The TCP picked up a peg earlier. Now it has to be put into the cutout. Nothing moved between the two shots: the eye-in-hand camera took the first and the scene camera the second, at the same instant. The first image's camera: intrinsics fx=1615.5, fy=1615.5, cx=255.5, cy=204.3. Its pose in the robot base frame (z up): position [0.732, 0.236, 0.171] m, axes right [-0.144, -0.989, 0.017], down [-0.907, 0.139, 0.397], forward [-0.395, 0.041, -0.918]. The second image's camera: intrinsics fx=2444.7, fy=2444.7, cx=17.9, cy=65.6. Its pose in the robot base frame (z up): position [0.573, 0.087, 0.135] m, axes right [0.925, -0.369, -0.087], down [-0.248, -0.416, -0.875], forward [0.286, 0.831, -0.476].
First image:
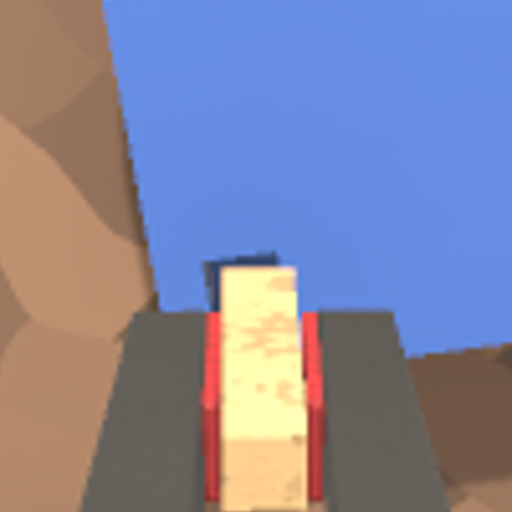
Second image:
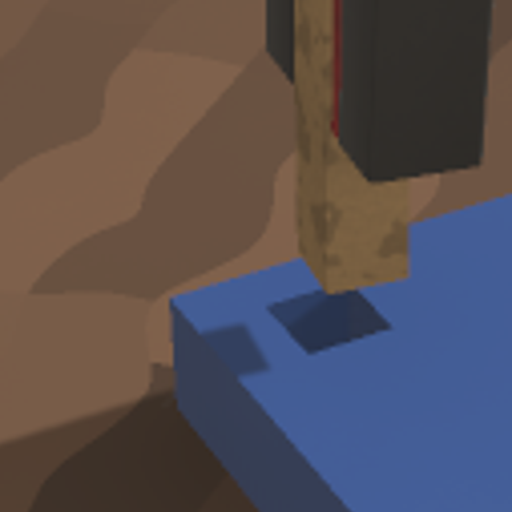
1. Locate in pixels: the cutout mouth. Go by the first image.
(244, 290)
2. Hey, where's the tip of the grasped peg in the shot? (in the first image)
(259, 300)
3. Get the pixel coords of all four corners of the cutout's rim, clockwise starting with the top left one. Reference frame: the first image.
(201, 262), (277, 251), (287, 318), (213, 329)
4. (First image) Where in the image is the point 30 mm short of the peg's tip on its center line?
(264, 446)
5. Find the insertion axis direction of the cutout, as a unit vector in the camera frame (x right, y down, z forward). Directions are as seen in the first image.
[-0.02, -0.40, 0.92]
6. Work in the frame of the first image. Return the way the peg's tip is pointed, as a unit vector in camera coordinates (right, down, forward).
[-0.01, -0.38, 0.93]
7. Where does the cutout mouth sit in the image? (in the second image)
(328, 317)
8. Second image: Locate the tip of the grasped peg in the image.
(352, 264)
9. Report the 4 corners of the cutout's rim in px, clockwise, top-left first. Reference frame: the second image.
(264, 306), (347, 280), (393, 327), (308, 354)
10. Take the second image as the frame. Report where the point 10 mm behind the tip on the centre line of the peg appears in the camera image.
(352, 164)
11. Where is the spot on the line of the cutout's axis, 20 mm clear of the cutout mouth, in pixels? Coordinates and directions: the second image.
(322, 119)
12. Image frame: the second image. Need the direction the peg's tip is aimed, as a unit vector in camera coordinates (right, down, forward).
[0.07, 0.88, 0.47]
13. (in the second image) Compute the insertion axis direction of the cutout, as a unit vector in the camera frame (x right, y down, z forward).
[0.09, 0.87, 0.48]
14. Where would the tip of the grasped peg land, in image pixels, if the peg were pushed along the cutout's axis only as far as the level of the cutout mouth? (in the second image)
(353, 321)
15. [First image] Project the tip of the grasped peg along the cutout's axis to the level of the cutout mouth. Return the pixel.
(258, 275)
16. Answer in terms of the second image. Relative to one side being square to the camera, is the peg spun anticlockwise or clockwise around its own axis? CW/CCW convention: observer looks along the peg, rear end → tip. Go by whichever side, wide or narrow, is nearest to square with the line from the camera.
anticlockwise
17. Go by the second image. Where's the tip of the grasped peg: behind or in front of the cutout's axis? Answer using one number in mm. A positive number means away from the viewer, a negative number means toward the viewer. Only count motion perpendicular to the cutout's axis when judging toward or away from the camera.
-0.8
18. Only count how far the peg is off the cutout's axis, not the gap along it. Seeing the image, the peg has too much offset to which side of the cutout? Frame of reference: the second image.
The right
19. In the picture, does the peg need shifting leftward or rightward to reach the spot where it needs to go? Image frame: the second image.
It needs shifting leftward.
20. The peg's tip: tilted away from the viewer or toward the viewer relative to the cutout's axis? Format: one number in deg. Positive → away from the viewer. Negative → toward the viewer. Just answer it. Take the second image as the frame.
-0.6
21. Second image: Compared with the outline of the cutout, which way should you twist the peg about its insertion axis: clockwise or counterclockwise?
Twist it counterclockwise.
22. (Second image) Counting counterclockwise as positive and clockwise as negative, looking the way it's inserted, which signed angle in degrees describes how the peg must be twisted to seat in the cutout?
7.7°
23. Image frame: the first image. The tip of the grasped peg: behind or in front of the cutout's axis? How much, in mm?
in front, 1.8 mm
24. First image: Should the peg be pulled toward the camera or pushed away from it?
pushed
